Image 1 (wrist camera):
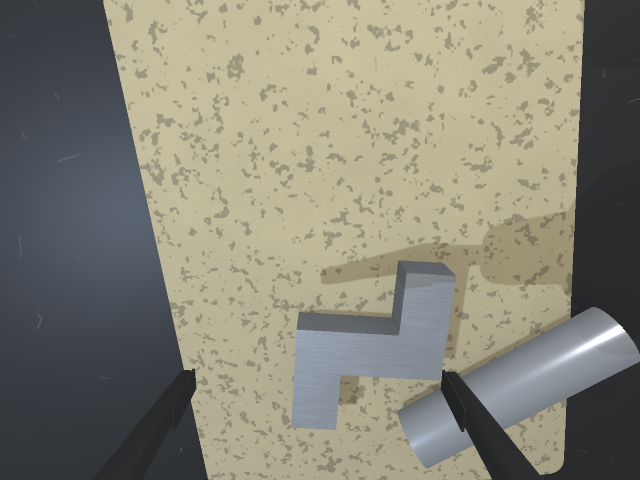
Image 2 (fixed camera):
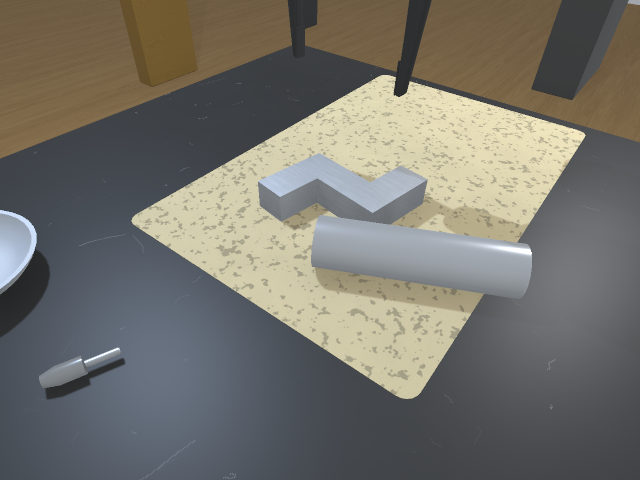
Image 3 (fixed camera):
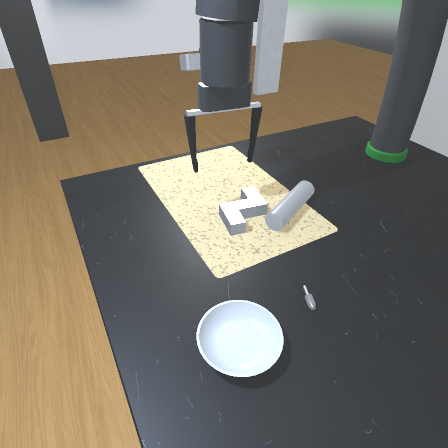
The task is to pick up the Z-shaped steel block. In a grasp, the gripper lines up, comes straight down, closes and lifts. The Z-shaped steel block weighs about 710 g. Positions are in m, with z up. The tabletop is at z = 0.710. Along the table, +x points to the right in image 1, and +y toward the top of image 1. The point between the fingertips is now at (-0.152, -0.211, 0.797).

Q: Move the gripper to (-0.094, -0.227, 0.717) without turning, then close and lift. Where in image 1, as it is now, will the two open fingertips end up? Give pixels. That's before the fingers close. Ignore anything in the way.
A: (340, 323) and (496, 323)

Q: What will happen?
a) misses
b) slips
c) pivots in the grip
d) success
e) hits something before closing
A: e

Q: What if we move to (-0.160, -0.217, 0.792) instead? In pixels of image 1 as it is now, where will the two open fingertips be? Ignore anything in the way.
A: (180, 385) and (415, 386)

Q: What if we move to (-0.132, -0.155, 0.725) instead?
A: (268, 200) and (445, 200)
